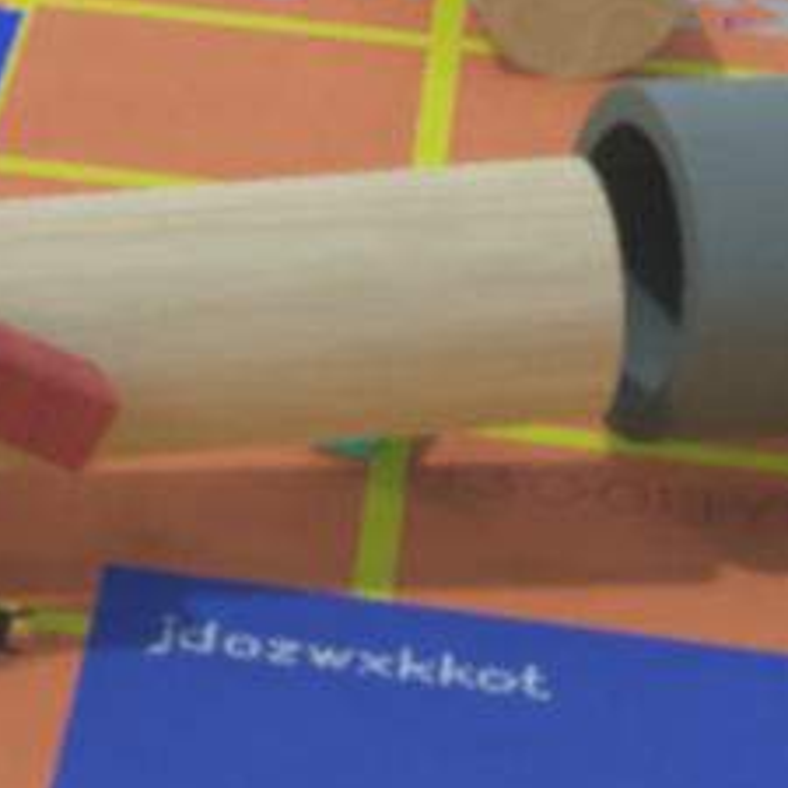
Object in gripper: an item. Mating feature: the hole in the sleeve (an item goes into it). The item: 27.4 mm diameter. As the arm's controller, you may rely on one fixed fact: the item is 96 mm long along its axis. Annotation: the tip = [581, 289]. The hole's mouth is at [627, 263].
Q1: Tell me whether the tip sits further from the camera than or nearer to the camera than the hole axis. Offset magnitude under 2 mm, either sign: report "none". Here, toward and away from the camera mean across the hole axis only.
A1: Nearer
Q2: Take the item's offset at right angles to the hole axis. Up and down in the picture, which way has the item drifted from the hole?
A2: Down
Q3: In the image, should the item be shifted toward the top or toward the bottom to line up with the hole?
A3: Toward the top
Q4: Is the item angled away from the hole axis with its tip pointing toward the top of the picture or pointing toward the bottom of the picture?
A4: Up
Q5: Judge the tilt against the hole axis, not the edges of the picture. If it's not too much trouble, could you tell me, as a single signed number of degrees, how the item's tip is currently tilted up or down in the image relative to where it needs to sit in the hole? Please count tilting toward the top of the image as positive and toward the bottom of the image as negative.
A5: +2°
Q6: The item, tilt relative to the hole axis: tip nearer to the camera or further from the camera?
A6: Nearer
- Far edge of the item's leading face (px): [543, 290]
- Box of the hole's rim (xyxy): [573, 121, 684, 404]
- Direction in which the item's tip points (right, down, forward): [0.99, -0.08, 0.06]
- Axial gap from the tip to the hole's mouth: 7.5 mm
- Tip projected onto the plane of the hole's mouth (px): [650, 286]
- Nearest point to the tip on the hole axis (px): [559, 266]
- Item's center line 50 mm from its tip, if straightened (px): [112, 309]
